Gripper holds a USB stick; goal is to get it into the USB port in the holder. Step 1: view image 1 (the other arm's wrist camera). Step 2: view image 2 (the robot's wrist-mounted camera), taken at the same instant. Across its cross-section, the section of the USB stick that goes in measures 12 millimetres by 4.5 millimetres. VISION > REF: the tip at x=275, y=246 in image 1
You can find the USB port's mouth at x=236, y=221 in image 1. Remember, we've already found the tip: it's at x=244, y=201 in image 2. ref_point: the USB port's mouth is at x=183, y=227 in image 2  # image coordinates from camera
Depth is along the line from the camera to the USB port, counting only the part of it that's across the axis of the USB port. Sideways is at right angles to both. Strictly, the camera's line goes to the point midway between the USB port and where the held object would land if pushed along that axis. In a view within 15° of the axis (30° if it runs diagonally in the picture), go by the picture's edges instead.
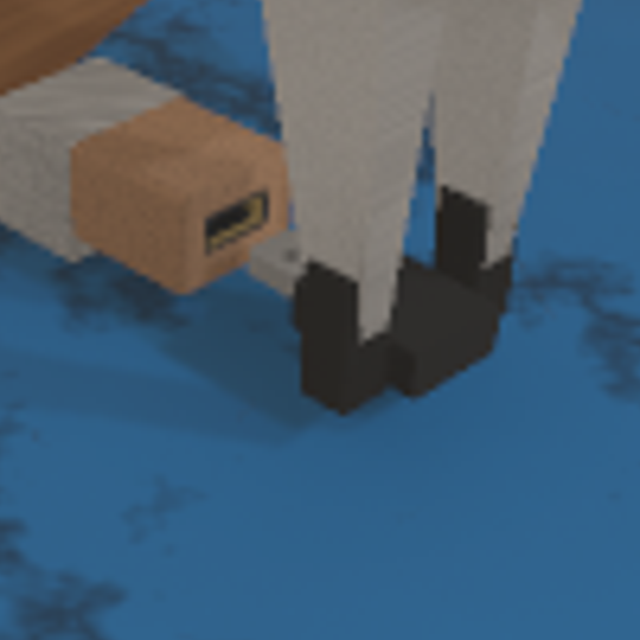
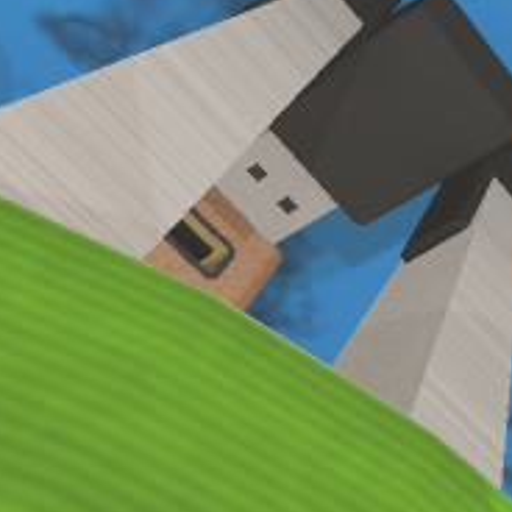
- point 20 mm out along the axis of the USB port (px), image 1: x=334, y=269
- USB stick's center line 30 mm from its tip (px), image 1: x=425, y=334
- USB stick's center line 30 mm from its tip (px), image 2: x=440, y=83
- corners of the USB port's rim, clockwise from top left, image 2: x=135, y=202, x=157, y=181, x=229, y=251, x=210, y=273
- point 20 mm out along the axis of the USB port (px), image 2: x=300, y=152
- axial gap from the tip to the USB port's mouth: 9 mm
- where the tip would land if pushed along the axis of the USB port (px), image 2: x=191, y=235
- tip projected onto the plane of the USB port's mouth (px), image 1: x=230, y=224
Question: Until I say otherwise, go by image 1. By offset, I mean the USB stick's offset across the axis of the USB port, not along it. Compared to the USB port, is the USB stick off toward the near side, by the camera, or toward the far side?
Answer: Toward the near side, 1 mm.
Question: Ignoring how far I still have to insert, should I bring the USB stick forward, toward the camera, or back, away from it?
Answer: I should bring it back.
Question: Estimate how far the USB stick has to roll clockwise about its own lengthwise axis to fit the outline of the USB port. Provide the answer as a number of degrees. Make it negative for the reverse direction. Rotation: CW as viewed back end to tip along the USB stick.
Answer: 0
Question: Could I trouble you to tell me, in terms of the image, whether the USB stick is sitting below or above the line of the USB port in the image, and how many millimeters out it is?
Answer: Below, 1 mm
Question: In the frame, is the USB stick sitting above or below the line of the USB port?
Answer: Below
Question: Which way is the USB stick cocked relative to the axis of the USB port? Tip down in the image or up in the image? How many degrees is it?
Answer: up, 3 deg
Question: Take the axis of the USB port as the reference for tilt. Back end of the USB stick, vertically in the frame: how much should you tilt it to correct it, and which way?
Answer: 3°, up
